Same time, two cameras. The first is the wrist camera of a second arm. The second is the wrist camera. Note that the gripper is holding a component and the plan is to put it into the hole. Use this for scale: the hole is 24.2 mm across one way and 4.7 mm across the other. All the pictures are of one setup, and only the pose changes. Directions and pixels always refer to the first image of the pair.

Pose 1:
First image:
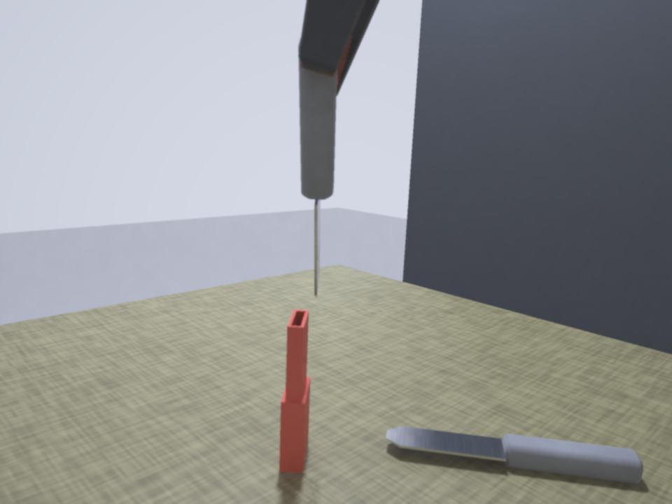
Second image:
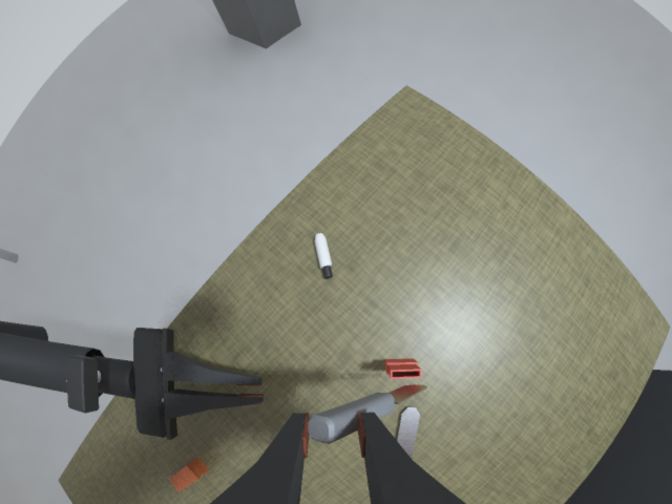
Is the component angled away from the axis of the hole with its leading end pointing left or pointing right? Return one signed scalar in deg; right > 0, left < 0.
2

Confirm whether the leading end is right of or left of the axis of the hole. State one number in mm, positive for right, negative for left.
9.3

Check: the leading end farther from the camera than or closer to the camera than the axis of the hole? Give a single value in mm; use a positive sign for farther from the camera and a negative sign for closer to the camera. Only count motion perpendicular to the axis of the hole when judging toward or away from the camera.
9.6

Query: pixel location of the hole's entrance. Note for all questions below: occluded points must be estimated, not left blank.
[298, 317]

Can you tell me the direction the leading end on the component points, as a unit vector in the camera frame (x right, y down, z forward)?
[-0.03, 0.76, 0.65]

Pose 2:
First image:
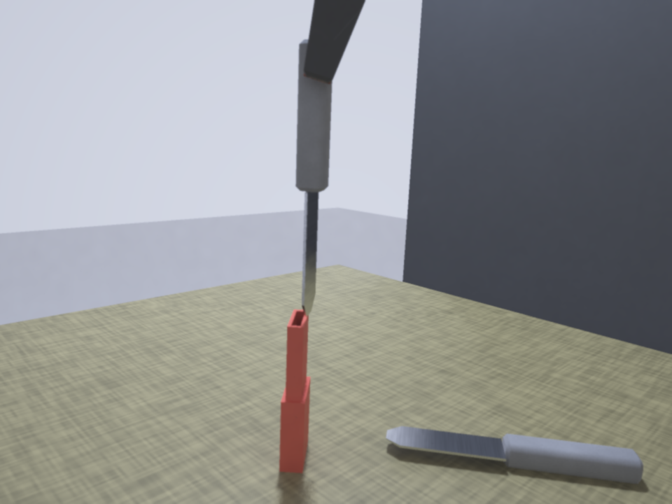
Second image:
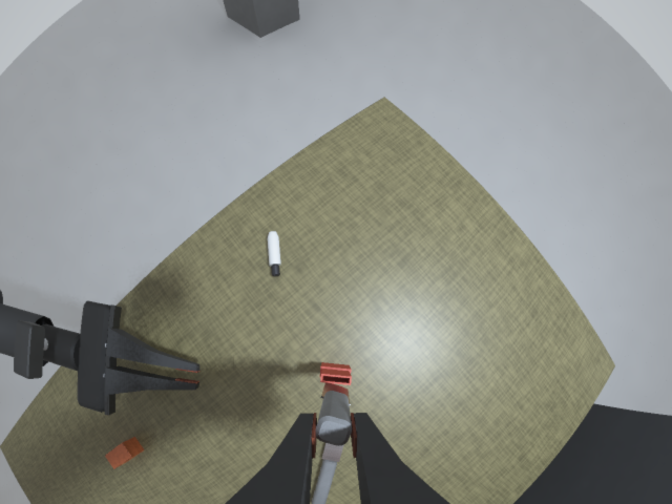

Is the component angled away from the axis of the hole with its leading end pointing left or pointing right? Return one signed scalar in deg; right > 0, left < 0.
0

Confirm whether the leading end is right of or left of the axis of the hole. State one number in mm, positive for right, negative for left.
5.0

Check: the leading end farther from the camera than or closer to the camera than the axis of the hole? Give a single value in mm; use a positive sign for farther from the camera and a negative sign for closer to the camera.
0.5

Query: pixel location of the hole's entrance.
[298, 317]

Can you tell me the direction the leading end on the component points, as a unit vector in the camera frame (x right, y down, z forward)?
[-0.04, 0.97, 0.23]

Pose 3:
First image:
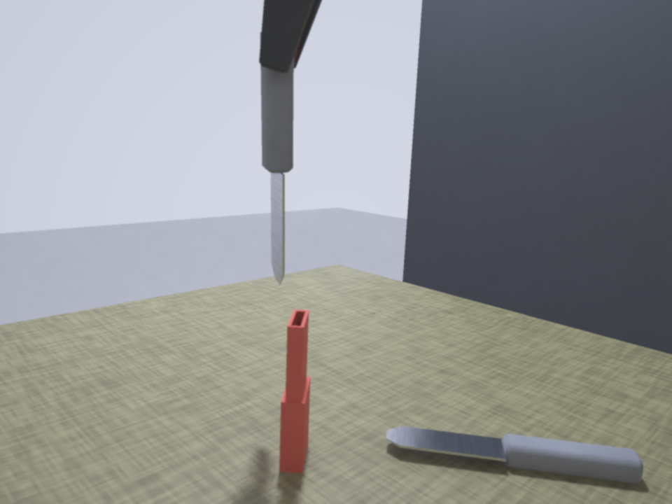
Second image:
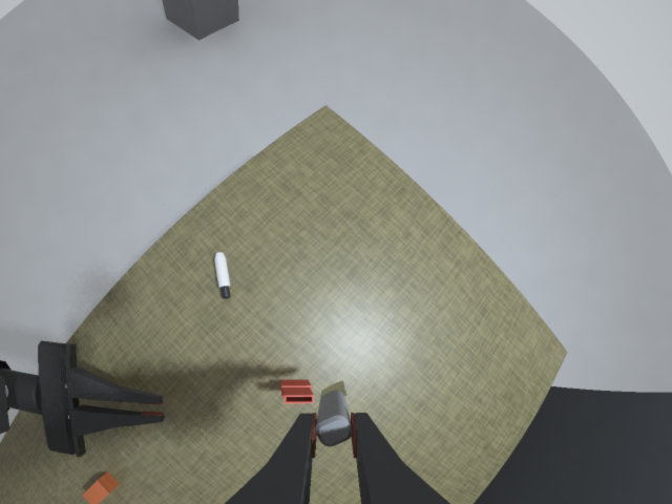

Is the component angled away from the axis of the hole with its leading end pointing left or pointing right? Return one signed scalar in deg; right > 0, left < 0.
1

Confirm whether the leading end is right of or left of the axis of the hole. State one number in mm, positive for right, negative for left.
-11.7

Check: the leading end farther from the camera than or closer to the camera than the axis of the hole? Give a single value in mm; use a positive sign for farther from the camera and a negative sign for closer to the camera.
31.4

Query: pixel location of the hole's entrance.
[298, 317]

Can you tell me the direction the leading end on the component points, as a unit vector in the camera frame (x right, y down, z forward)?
[-0.04, 0.93, 0.36]
